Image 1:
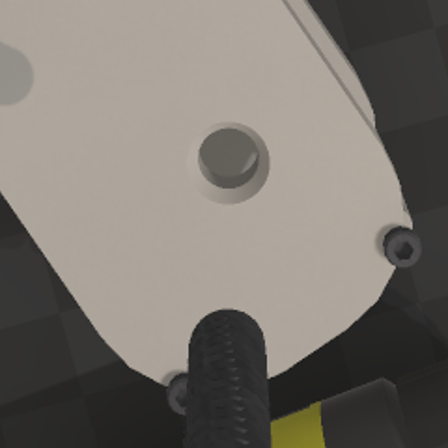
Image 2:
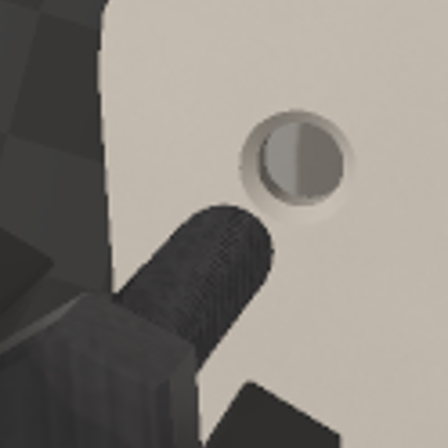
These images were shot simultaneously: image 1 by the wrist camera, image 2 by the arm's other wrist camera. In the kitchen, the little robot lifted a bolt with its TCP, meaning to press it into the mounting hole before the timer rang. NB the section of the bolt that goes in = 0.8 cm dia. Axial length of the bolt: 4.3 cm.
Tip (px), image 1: (227,344)

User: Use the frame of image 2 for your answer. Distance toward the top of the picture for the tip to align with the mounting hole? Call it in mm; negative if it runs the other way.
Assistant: -1.6

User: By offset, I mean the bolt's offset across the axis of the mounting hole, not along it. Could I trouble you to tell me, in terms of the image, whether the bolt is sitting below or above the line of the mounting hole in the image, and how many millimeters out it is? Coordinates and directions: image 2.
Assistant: Above, 1.6 mm
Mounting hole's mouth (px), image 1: (228,163)
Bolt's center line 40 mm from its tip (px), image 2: (75,428)
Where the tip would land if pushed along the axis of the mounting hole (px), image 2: (309,152)
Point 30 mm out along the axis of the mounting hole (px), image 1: (228,287)
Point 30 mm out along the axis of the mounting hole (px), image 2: (230,247)
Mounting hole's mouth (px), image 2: (297,167)
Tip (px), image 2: (226,250)

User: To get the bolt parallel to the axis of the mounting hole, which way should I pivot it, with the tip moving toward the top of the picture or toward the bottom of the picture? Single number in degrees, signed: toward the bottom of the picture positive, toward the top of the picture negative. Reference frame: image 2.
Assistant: 0
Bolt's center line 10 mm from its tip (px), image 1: (227,413)
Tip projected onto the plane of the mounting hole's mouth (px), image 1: (227,177)
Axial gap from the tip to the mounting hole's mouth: 36.8 mm
